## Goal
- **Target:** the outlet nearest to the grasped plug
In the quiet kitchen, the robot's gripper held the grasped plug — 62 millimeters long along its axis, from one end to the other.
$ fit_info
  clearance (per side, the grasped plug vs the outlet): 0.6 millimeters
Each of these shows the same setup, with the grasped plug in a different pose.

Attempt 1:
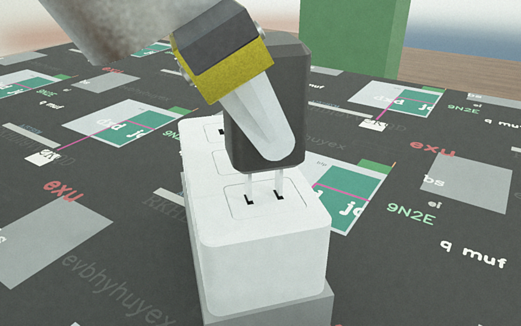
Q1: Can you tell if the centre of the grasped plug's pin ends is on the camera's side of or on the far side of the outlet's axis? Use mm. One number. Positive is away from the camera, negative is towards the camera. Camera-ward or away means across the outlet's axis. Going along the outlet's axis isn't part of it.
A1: 0

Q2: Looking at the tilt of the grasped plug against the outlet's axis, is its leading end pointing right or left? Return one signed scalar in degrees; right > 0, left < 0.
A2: 0

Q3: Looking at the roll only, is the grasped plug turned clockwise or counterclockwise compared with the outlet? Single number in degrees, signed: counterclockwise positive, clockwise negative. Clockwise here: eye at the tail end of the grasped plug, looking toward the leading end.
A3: 0

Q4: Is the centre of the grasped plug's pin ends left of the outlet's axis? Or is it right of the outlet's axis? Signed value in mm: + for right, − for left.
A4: 0

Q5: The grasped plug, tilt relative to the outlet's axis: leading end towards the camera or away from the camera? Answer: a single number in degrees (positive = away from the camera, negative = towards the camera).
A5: 0

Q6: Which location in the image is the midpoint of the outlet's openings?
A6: (263, 196)

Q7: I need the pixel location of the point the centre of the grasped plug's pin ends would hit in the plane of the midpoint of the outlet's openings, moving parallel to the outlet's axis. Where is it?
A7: (263, 196)

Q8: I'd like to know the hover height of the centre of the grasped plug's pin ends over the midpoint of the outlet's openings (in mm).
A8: 1

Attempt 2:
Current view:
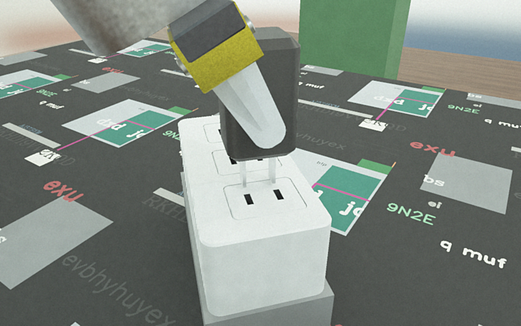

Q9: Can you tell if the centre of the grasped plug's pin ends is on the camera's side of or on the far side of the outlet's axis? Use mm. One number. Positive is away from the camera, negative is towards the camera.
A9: +9

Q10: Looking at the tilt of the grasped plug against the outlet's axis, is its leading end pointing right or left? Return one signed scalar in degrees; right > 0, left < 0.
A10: 0

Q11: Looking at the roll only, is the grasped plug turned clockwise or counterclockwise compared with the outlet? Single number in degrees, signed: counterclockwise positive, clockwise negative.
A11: -1

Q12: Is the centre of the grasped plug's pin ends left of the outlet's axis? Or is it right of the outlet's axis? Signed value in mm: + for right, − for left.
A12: -2

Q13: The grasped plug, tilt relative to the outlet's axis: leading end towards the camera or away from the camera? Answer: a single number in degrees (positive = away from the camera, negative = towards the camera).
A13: 0

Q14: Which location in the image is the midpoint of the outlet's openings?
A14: (263, 196)

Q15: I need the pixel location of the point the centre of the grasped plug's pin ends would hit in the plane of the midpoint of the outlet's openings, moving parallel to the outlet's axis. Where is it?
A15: (257, 184)

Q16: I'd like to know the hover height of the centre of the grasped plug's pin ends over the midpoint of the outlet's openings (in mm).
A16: 1

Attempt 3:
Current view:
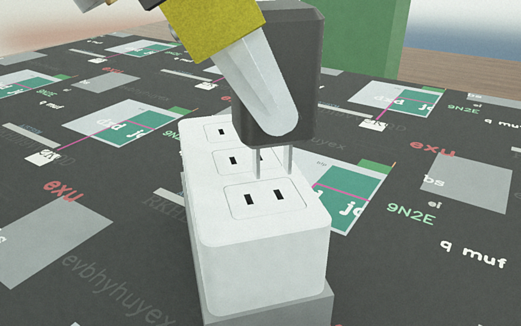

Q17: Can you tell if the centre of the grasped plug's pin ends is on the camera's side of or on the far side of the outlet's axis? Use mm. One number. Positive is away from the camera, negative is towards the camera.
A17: 0

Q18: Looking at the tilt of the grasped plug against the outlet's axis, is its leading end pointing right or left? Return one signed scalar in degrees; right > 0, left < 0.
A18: 0

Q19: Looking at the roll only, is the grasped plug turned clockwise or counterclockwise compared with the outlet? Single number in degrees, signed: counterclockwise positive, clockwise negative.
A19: 0

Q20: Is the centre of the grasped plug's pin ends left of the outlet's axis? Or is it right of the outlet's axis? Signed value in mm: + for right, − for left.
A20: +3

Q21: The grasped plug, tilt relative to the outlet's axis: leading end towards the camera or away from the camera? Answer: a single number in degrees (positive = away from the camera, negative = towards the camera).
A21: 0

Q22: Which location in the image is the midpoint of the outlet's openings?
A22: (263, 196)

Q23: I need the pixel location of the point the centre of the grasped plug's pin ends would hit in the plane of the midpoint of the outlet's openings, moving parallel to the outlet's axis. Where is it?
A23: (271, 197)

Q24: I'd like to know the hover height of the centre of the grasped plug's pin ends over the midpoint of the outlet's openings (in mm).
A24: 12

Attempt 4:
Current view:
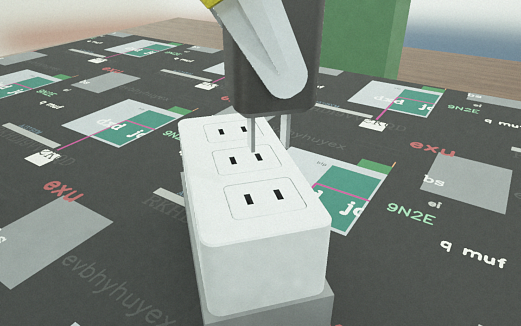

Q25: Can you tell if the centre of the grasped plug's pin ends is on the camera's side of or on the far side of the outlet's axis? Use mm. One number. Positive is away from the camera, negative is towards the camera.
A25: -4

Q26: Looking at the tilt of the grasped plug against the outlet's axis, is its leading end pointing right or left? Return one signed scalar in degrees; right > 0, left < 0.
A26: -1

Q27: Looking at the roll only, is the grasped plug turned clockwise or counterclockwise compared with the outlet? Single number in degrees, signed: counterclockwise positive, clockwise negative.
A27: 0

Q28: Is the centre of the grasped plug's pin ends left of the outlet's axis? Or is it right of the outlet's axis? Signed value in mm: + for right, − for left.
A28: +2

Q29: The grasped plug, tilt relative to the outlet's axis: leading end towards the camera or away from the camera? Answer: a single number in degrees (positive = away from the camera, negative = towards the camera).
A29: +2

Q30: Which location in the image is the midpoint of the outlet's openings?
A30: (263, 196)

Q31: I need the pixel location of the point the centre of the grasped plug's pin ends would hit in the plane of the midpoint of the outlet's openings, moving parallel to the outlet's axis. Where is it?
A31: (267, 203)

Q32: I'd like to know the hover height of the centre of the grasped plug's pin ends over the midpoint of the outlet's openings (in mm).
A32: 26
